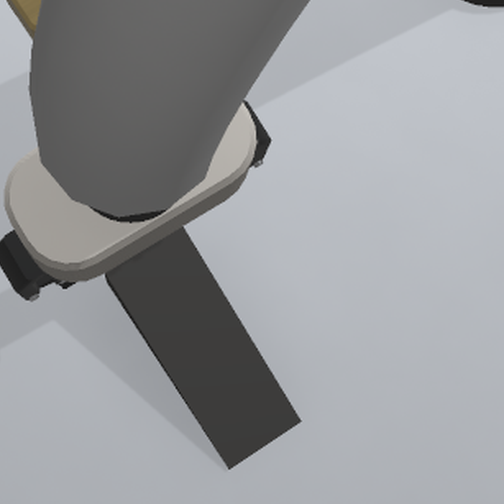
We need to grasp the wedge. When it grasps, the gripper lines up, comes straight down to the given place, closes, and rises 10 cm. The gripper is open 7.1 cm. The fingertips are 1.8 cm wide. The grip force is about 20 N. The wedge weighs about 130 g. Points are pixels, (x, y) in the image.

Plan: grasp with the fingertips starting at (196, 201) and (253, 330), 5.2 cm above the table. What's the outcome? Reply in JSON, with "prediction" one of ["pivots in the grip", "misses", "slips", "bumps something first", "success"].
{"prediction": "misses"}
